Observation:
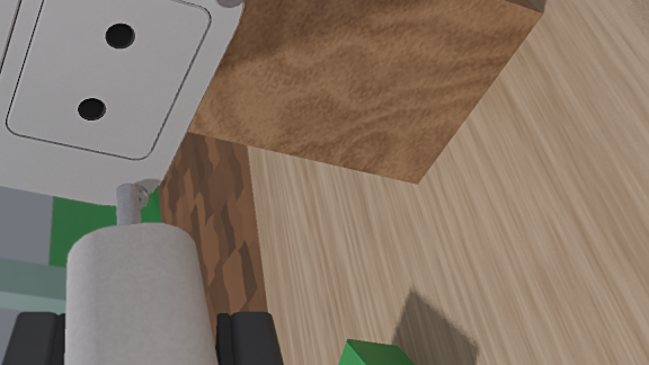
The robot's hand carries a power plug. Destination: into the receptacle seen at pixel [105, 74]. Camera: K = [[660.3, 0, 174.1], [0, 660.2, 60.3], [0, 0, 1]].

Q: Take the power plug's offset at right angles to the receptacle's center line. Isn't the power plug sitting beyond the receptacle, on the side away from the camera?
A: Yes

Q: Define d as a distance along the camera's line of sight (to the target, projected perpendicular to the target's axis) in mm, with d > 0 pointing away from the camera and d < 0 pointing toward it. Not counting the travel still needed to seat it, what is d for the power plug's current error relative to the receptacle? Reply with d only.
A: 23

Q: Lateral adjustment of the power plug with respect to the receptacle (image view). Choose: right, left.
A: Left

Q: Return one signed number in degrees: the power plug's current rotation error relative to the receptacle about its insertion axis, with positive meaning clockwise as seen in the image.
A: -21
